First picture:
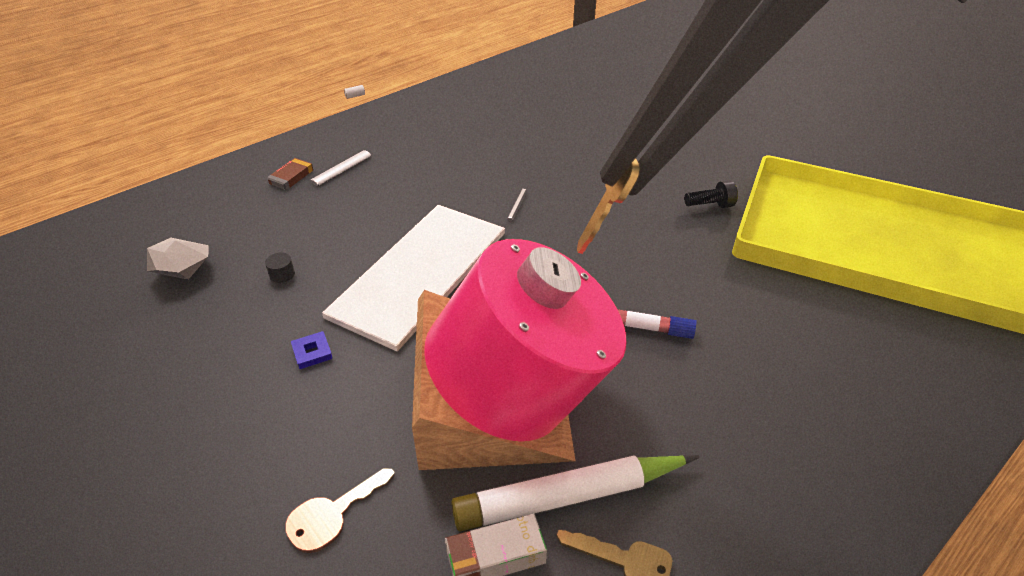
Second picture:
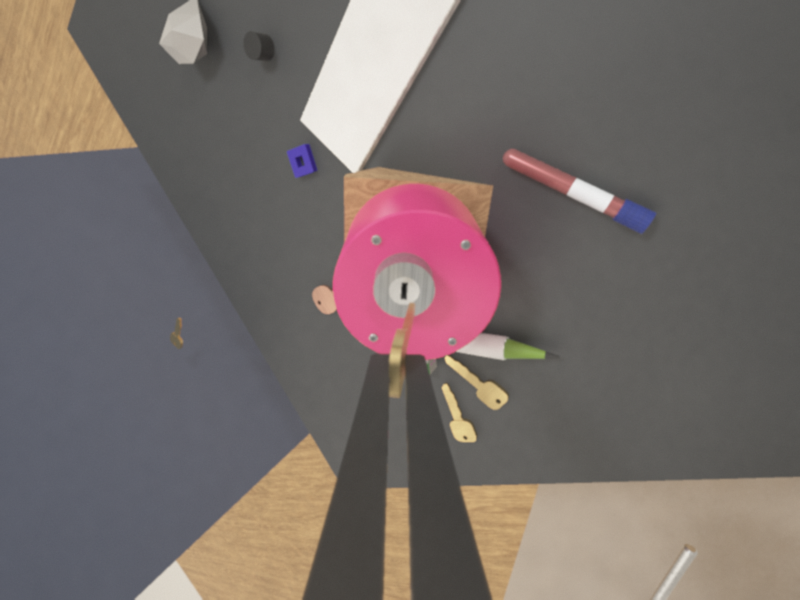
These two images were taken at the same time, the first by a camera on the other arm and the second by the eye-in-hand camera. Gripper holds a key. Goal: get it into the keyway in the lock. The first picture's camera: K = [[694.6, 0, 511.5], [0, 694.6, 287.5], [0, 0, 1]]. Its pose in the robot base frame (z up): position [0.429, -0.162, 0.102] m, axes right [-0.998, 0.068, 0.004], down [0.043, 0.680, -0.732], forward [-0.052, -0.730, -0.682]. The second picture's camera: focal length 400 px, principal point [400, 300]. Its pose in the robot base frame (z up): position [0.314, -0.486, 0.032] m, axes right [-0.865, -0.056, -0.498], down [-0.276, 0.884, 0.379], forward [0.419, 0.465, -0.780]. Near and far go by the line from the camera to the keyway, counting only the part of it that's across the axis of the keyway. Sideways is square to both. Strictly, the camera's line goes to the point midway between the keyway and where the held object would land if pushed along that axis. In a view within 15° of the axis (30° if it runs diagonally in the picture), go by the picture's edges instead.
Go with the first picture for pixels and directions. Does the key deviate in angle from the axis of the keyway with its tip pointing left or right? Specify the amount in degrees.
8 degrees right
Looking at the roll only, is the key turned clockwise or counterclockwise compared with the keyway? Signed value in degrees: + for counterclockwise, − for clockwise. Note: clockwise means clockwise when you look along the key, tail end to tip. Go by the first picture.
2
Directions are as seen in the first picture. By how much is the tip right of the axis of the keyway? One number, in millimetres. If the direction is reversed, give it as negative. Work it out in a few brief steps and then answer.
Tip at [579, 251], keyway at [555, 269]
Gap along the axis ≈ 14.6 mm
Pushed straight in, it lands at [562, 272]
Its miss has a component of 7.3 px right
Scale that way ≈ 2.13 px/mm
Offset = 7.3 / 2.13 = 3.4 mm
Final answer: 3.4
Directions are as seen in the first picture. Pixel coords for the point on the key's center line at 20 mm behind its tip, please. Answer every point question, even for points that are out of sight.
[598, 217]
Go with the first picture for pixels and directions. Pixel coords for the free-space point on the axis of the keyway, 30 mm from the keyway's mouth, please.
[591, 224]
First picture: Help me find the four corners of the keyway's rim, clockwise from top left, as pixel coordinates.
[552, 262], [557, 264], [559, 276], [554, 274]
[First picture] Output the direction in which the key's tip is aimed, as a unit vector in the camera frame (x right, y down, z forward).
[-0.37, 0.73, 0.58]
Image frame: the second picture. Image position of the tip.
[412, 308]
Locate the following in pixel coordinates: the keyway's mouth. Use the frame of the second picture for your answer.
[404, 291]
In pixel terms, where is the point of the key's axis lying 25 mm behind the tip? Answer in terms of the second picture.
[405, 337]
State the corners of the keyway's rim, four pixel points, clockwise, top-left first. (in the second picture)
[401, 282], [407, 282], [406, 299], [400, 299]
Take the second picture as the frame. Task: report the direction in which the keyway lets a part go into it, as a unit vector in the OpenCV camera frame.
[0.00, -0.47, 0.89]
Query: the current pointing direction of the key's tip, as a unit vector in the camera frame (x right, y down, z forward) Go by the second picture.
[0.14, -0.41, 0.90]
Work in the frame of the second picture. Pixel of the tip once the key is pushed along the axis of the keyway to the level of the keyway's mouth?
[411, 292]
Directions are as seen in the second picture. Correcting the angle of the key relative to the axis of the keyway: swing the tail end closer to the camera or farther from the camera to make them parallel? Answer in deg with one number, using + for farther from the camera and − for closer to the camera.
4
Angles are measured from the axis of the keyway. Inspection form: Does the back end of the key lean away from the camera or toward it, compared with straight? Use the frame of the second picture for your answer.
The back end leans 4° toward the camera.
